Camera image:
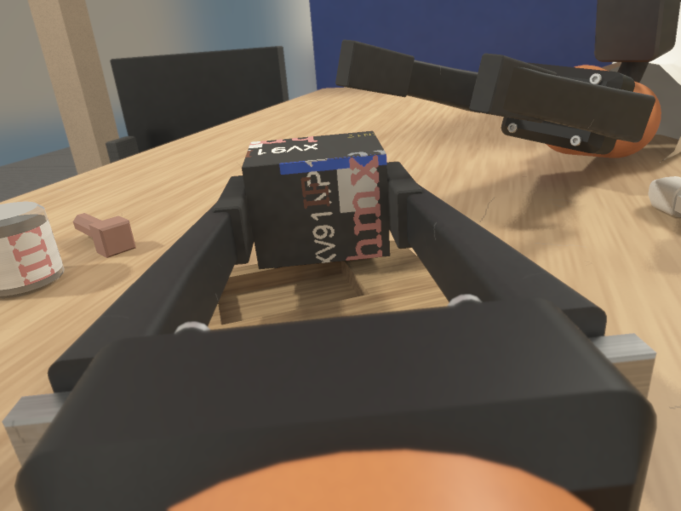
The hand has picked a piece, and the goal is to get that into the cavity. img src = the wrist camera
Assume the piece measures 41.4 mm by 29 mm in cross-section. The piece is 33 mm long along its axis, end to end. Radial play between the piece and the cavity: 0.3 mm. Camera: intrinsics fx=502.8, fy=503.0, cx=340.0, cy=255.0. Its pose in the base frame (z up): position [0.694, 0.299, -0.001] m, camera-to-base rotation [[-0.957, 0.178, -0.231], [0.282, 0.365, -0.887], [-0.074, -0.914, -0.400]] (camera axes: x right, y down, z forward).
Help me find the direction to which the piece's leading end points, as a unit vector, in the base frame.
[-0.02, -0.05, -1.00]
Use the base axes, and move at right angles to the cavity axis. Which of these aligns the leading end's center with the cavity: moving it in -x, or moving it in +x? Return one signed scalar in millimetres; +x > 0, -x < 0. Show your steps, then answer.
Move right ≈ -12.6 mm, along [-0.98, 0.18, 0.00]
Move away from the camera ≈ -21.2 mm, along [-0.18, -0.98, 0.00]
x: -12.6 × -0.98 + -21.2 × -0.18 = 16.2 mm
=> +16.2
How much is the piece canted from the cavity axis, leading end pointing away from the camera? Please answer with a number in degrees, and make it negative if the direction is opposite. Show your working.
If it were straight, the piece would be seen about 68° from end-on
It's seen about 65° from end-on
Its tail end leans 68 - 65 = 3° toward the camera, so its leading end points away from the camera
=> +3
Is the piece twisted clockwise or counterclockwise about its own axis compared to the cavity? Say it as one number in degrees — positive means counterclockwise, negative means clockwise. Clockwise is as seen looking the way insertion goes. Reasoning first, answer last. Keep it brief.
Across its leading end, its midline runs from [261, 249] to [383, 237]
Matched to the cavity, that would run from [262, 255] to [380, 232]
So it's rolled about 13° clockwise
=> -13
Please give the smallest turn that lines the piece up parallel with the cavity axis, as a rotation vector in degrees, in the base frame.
[3, -1, 0]
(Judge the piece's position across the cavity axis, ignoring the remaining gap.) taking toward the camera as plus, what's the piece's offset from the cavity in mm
-21.2 mm
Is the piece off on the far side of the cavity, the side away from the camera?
Yes
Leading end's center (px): [322, 243]
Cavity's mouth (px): [287, 286]
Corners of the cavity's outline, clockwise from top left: [214, 279], [340, 256], [369, 294], [221, 325]
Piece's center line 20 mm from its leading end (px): [317, 187]
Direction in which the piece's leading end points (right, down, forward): [0.08, 0.89, 0.45]
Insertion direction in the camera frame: [0.07, 0.91, 0.40]
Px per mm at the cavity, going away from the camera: 1.5
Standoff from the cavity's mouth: 4.2 mm
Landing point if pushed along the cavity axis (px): [323, 254]
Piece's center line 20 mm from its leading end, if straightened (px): [317, 186]
